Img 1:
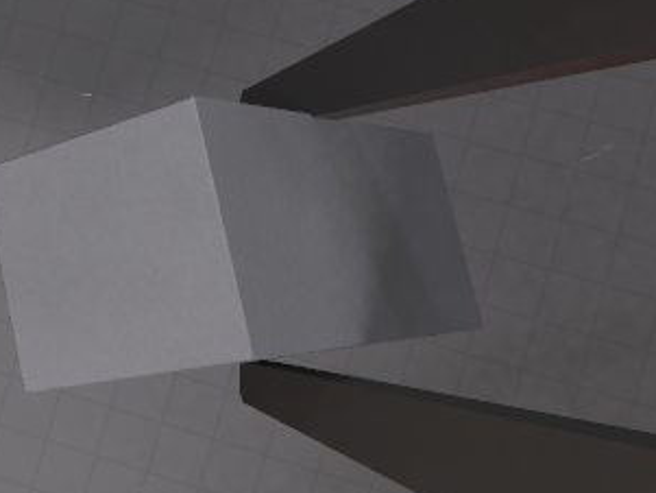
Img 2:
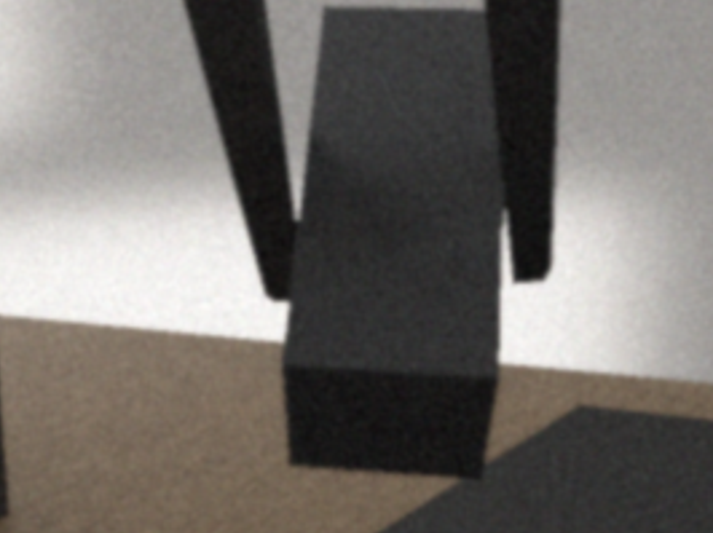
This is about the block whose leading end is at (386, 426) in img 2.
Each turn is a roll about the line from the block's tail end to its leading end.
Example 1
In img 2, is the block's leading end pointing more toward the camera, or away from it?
toward
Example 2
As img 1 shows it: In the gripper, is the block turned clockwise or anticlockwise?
anticlockwise
